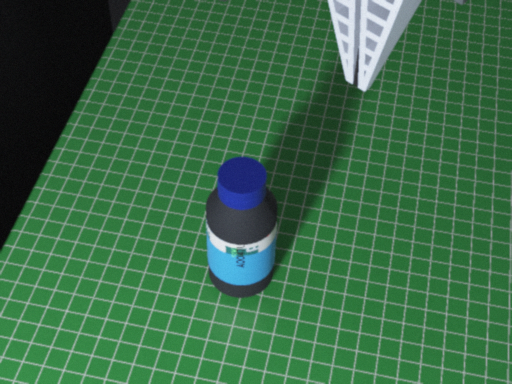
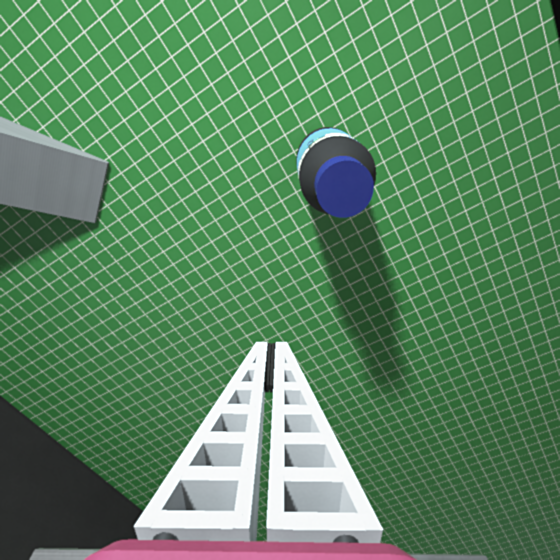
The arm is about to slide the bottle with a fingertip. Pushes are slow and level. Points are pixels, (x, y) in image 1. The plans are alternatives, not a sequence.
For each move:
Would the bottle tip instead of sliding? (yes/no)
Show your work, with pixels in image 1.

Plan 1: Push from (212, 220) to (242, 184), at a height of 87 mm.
Center of mass: (241, 231)
The push is 87 mm up, and the edge of the base is 21 mm past the center of mass.
Tipping takes table friction over about 0.2, and most tables have more.
Answer: yes

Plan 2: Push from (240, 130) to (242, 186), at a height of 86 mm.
Center of mass: (241, 231)
The push is 86 mm up, and the edge of the base is 21 mm past the center of mass.
Tipping takes table friction over about 0.2, and most tables have more.
Answer: yes
